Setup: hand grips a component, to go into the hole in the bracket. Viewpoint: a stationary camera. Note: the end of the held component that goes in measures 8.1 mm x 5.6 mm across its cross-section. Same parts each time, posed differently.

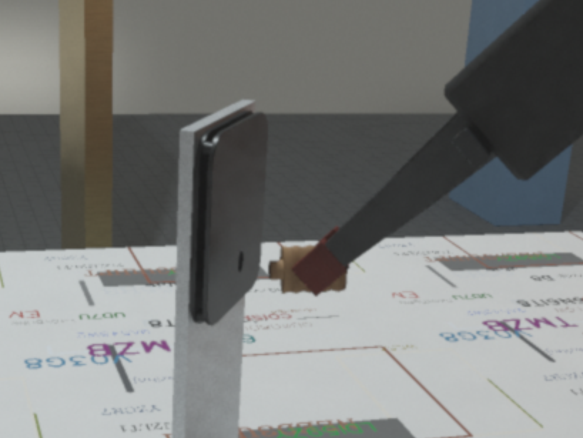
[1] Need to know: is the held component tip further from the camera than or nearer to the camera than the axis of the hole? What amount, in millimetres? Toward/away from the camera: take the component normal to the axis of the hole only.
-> Further, 0.5 mm

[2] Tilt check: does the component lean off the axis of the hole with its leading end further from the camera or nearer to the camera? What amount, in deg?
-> Nearer, 31 degrees

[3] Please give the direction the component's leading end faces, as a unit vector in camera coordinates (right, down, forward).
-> [-0.96, 0.05, -0.26]

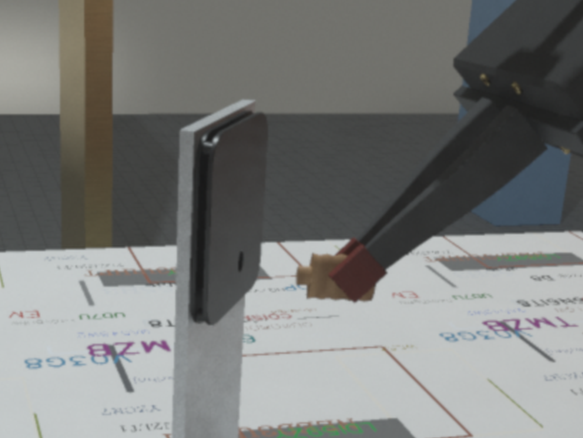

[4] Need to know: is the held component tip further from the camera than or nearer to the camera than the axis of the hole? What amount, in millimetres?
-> Nearer, 3.3 mm

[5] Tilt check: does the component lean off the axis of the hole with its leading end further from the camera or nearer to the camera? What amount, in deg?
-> Nearer, 26 degrees

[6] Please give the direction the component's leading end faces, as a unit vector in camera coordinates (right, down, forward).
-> [-0.98, -0.04, -0.19]

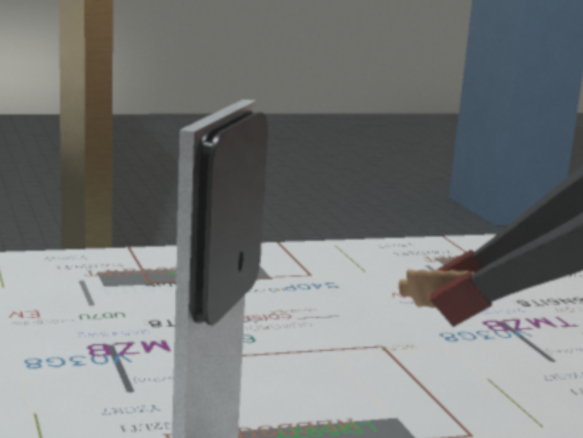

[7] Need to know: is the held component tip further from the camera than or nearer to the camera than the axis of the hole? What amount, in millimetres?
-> Further, 1.5 mm

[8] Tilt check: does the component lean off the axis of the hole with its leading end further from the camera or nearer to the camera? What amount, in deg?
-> Further, 17 degrees

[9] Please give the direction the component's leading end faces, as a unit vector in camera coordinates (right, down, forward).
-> [-0.85, -0.07, 0.53]

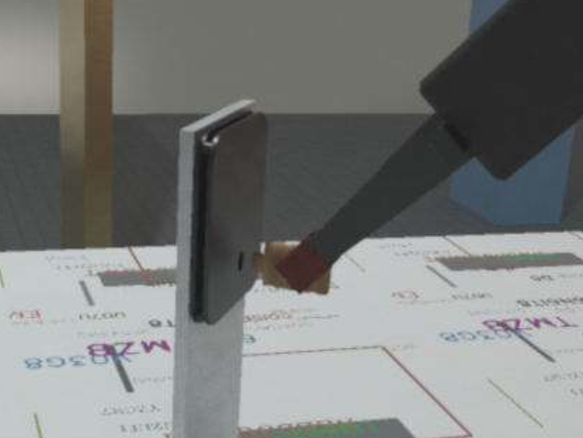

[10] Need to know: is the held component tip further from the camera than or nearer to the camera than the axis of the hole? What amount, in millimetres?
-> Nearer, 1.2 mm

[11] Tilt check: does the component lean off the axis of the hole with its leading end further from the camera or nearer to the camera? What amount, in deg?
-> Further, 1 degree

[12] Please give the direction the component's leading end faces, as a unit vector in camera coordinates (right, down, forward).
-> [-0.95, -0.16, 0.28]

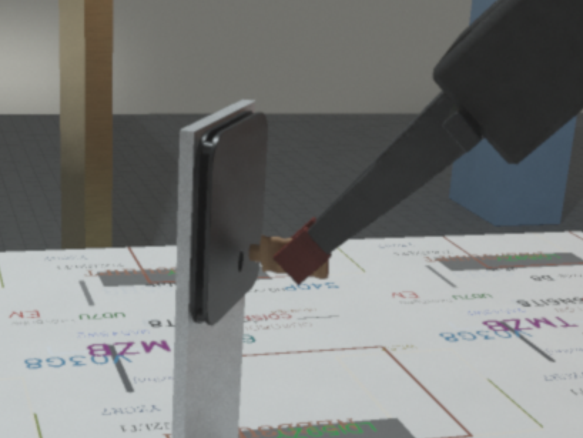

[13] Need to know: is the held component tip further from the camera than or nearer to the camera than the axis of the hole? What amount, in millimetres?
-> Further, 1.2 mm

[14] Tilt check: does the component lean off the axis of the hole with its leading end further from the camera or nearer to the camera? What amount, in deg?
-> Nearer, 3 degrees

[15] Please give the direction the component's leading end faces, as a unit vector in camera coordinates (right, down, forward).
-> [-0.97, -0.14, 0.20]

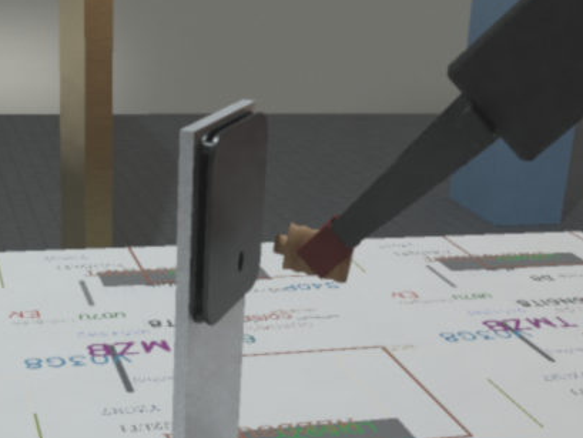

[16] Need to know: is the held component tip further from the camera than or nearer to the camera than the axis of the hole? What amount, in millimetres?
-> Further, 9.0 mm

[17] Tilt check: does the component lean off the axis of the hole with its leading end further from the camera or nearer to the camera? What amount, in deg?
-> Nearer, 2 degrees

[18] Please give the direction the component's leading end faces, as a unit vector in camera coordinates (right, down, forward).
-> [-0.95, -0.25, 0.21]

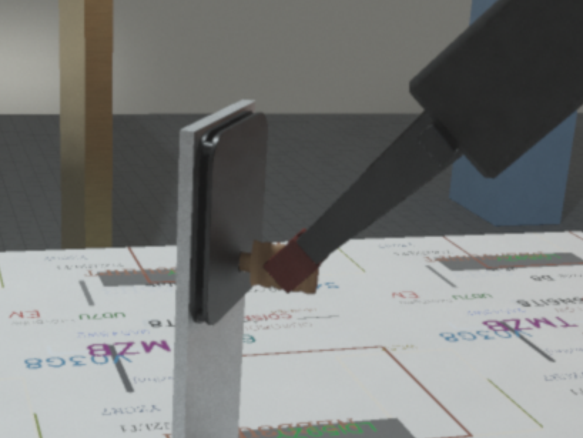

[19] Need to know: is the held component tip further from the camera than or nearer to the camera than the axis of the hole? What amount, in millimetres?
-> 0.0 mm

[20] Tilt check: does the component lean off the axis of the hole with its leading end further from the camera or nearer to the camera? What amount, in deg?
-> 0 degrees

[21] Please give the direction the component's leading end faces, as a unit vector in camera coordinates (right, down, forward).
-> [-0.95, -0.16, 0.26]

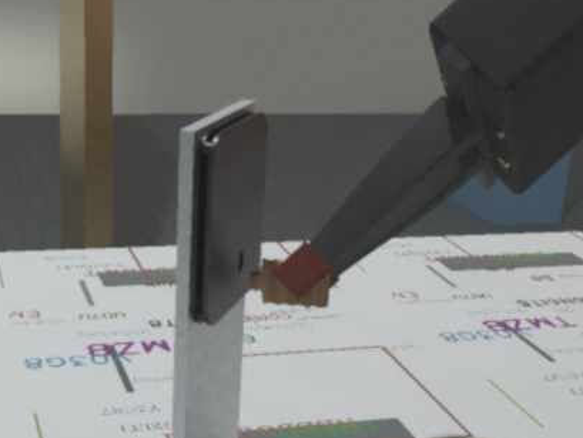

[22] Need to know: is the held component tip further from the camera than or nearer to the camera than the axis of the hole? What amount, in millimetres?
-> Further, 4.1 mm

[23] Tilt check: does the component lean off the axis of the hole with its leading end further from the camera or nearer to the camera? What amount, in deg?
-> Further, 1 degree

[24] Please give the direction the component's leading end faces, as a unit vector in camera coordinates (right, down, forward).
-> [-0.96, -0.08, 0.27]
